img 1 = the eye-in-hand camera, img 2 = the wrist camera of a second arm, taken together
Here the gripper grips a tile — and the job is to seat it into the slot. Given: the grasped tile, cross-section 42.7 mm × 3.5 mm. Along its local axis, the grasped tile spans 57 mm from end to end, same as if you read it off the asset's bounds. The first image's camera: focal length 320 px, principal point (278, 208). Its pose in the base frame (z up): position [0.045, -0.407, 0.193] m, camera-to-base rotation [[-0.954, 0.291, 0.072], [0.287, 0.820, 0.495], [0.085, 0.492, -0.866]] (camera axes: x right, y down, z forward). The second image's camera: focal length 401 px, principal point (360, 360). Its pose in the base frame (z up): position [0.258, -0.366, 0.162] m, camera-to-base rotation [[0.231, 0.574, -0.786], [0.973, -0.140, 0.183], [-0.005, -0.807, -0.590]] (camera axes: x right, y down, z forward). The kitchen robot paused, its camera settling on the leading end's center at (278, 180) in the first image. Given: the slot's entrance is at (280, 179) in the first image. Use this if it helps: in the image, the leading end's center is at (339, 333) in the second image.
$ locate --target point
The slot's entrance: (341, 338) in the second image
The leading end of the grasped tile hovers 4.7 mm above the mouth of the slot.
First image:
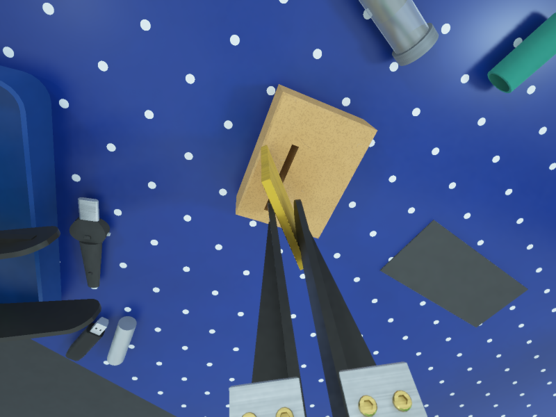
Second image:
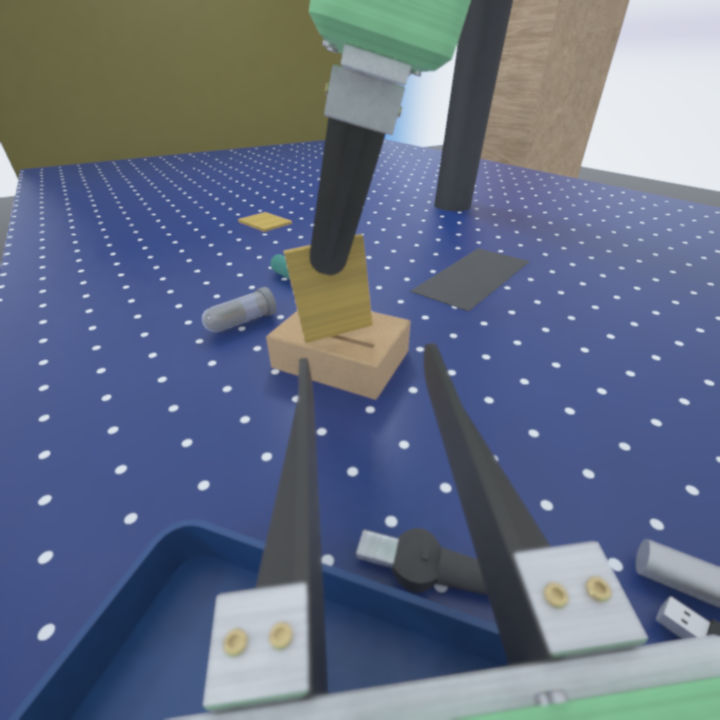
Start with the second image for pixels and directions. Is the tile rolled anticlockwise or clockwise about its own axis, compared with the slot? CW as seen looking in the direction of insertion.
anticlockwise
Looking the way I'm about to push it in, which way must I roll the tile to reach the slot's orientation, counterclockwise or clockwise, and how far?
Clockwise, 43°.
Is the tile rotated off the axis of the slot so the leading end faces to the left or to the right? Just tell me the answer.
right
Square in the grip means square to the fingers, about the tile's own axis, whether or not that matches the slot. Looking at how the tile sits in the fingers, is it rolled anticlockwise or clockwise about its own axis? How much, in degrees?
16° anticlockwise
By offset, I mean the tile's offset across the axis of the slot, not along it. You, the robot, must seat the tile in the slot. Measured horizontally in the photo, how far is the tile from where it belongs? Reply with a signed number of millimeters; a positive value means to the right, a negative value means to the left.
-2 mm
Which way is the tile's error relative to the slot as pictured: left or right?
Left
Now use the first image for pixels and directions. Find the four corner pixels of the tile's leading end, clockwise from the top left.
(260, 147), (266, 144), (294, 211), (288, 213)
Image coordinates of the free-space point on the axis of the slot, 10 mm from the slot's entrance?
(282, 187)
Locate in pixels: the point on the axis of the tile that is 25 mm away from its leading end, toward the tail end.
(281, 197)
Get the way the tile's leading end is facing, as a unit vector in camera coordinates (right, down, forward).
[-0.05, -0.40, 0.91]
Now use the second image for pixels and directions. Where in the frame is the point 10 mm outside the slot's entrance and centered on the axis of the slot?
(341, 324)
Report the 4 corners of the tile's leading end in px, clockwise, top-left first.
(304, 340), (371, 323), (372, 325), (305, 343)
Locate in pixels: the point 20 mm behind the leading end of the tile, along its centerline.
(334, 304)
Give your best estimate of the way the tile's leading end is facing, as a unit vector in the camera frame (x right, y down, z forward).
[0.11, 0.79, 0.61]
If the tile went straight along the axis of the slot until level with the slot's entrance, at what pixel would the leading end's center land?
(339, 339)
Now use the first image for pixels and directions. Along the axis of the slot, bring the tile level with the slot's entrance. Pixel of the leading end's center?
(277, 177)
